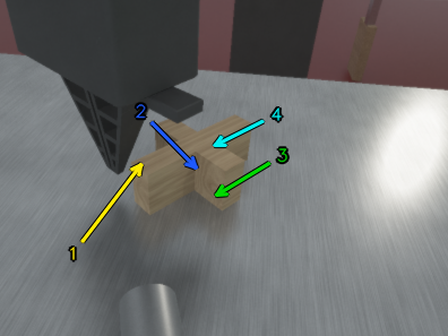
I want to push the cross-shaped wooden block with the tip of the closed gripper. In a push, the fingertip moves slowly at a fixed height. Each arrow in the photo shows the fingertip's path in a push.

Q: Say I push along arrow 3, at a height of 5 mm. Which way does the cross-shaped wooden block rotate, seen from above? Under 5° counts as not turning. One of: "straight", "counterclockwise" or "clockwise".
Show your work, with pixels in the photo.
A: The push goes from (268, 163) to (216, 195).
In the photo, it goes mostly left.
The center of mass is at (195, 160). Projected to the push's height, it's at (195, 173).
The push's line passes below the center of mass.
Pushing left, below the center of mass, turns it clockwise.
Answer: clockwise
